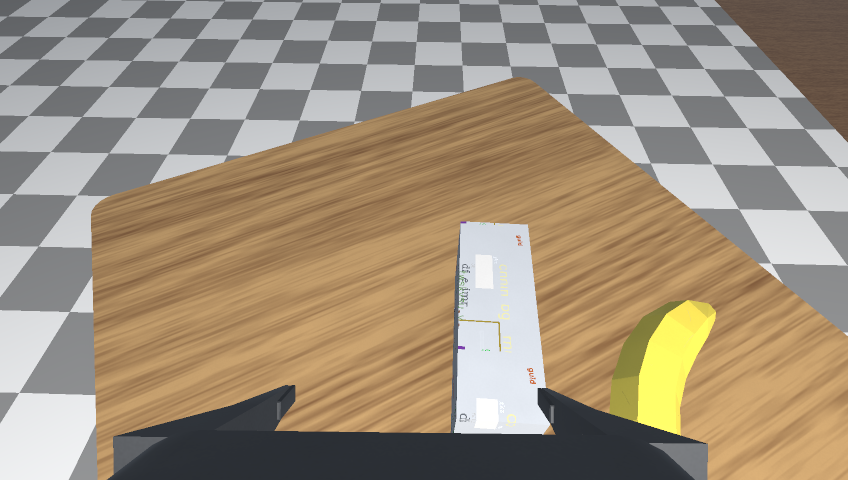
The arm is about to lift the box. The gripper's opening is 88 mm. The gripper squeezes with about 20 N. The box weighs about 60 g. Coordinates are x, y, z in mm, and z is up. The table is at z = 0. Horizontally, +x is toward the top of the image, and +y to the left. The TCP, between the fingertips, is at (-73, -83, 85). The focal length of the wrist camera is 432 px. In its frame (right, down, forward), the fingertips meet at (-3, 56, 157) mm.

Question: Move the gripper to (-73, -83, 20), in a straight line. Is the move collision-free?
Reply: No
